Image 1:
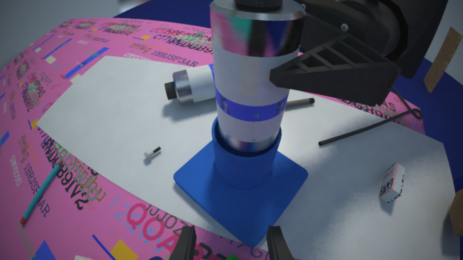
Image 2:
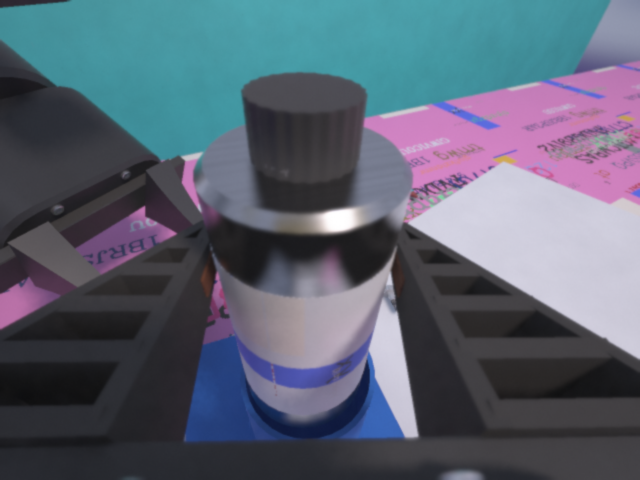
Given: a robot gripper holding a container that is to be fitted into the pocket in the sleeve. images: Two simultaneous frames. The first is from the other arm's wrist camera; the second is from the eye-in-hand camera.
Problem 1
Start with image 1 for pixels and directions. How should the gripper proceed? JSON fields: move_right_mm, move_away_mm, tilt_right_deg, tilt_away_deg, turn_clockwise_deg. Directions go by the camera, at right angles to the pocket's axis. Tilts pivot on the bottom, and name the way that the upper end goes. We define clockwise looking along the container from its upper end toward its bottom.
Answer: {"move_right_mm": -1.2, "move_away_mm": 0.9, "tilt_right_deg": 0, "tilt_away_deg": 0, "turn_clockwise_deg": 0}
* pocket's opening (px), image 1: (246, 129)
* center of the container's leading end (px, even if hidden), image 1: (248, 128)
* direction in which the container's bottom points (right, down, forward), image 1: [0.01, 0.62, 0.78]
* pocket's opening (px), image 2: (308, 369)
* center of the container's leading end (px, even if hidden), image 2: (304, 367)
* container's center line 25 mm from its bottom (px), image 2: (304, 332)
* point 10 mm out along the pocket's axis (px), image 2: (308, 356)
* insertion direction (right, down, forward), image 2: [-0.03, 0.74, 0.67]
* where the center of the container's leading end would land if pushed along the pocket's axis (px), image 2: (304, 370)
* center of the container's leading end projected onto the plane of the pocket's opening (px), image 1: (248, 130)

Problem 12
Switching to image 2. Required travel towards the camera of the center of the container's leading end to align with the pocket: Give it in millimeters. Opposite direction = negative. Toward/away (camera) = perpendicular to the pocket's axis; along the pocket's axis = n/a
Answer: -0.4
